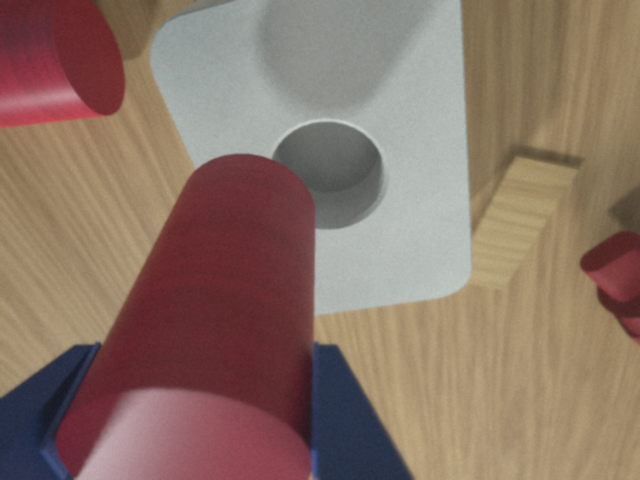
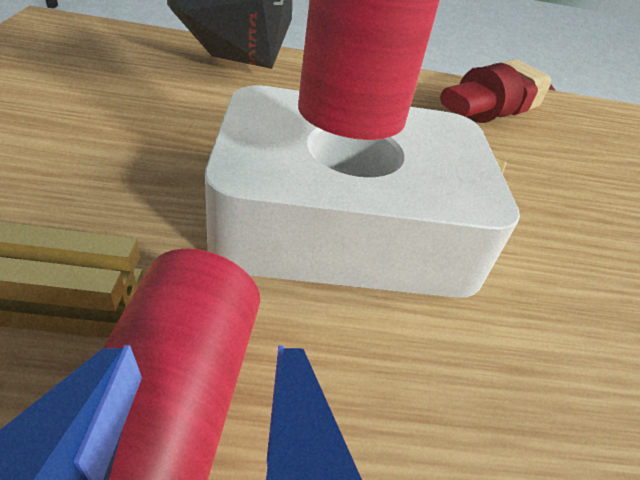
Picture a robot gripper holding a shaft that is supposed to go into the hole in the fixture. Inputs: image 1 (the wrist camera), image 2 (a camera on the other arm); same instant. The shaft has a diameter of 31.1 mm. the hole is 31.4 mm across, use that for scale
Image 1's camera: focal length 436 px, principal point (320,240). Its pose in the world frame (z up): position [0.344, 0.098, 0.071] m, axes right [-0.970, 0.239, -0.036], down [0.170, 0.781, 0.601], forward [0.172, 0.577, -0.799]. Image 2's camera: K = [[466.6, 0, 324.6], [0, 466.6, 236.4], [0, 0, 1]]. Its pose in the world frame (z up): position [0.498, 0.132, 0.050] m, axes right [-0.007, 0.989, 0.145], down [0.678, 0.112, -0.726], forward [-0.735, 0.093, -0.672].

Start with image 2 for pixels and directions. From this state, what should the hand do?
Tilt the shaft's back end 2° closer to the camera, pivoting on its tip. Shift the shaft 4 mm right and 17 mm farther from the camera. Then guide it straight in.

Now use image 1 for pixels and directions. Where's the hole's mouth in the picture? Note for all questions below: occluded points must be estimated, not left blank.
(326,178)

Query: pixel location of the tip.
(248,215)

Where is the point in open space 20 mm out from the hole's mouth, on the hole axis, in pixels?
(324,220)

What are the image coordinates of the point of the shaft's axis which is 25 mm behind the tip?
(230,289)

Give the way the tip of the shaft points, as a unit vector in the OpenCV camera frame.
[0.00, -0.59, 0.81]

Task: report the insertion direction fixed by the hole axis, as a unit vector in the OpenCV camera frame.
[0.04, -0.60, 0.80]

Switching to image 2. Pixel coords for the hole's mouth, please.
(356,148)

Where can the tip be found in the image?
(352,112)

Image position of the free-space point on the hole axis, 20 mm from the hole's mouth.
(368,93)

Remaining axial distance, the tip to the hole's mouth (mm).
21 mm

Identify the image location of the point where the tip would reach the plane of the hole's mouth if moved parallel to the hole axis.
(339,173)

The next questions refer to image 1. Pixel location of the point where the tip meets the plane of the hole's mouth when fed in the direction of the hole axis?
(261,171)

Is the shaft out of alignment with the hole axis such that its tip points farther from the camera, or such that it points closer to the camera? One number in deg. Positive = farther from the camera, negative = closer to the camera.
1
